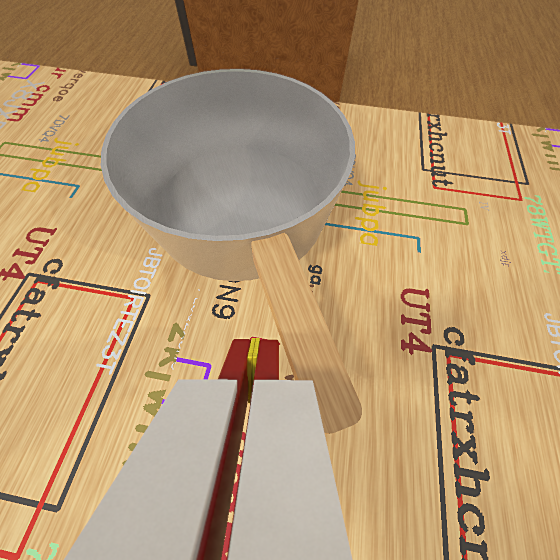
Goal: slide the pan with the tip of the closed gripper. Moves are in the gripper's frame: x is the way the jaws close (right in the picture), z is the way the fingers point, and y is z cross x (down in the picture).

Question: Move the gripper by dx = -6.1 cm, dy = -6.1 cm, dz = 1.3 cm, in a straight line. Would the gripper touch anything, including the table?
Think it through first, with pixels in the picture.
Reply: Path of the gripper's tip: (255, 358) to (135, 230)
Height above the table: 5.4 cm to 8.2 cm
Nothing is in the way.
Answer: No

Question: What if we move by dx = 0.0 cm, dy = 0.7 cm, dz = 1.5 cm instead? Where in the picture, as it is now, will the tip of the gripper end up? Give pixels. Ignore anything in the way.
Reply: (257, 356)

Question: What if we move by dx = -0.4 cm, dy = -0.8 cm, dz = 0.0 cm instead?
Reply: (247, 342)
